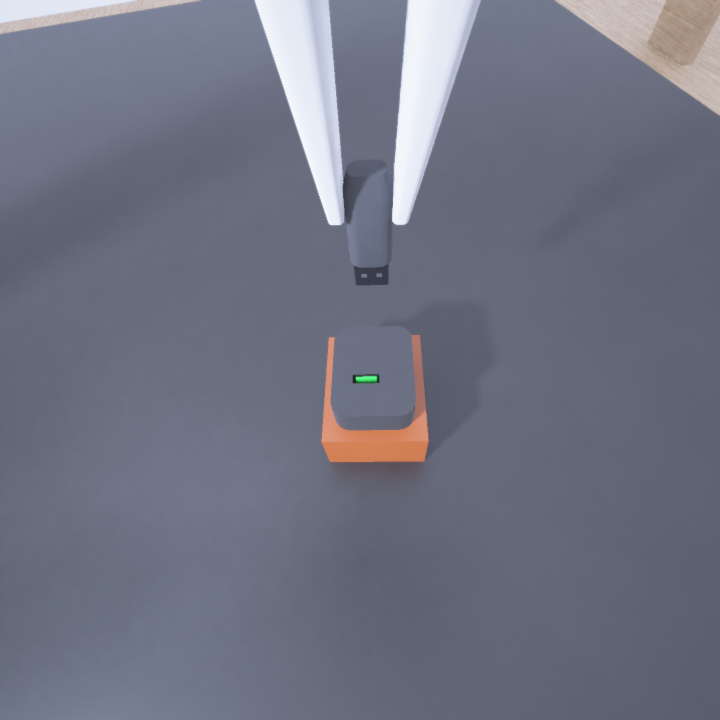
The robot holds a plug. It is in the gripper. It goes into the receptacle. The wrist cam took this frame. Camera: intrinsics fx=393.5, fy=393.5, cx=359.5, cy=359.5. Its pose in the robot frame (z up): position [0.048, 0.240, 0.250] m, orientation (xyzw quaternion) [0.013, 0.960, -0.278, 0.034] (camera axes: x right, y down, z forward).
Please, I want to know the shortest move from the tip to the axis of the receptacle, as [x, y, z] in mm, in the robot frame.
[5.4, 13.4, 0.0]
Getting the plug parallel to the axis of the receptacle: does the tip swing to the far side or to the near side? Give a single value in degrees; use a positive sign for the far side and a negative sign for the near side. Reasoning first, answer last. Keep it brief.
If it were straight, the plug would be seen about 44° from end-on
It's seen about 39° from end-on
Its rear end leans 44 - 39 = 5° to the near side, so its tip points to the far side
Answer: -5
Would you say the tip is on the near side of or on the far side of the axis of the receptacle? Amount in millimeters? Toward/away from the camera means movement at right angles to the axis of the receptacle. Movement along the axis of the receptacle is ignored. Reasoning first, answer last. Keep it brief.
Tip at (372, 280), receptacle at (366, 378)
Gap along the axis ≈ 49.4 mm
Pushed straight in, it lands at (376, 353)
Its miss has a component of 23.9 px to the far side
Scale that way ≈ 1.82 px/mm
Offset = 23.9 / 1.82 = 13.1 mm
Answer: Far side, 13.1 mm
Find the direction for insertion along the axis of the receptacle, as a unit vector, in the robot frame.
[0.00, 0.00, -1.00]
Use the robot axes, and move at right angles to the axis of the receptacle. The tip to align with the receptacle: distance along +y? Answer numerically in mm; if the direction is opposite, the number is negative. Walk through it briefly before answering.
Move right ≈ -6.2 mm, along [-1.00, -0.06, 0.00]
Move to the far side ≈ -13.1 mm, along [0.06, -1.00, 0.00]
y: -6.2 × -0.06 + -13.1 × -1.0 = 13.5 mm
Answer: +13.5
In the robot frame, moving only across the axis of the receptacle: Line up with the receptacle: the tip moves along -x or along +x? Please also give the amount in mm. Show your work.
Move right ≈ -6.2 mm, along [-1.00, -0.06, 0.00]
Move to the far side ≈ -13.1 mm, along [0.06, -1.00, 0.00]
x: -6.2 × -1.0 + -13.1 × 0.06 = 5.4 mm
Answer: +x, 5.4 mm
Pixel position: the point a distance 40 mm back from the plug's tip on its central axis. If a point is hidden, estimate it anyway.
(367, 188)
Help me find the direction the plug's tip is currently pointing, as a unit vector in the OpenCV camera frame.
[0.06, 0.47, 0.88]
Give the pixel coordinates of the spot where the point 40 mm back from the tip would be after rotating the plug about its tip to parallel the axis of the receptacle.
(365, 181)
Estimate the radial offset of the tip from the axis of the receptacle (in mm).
14.5 mm
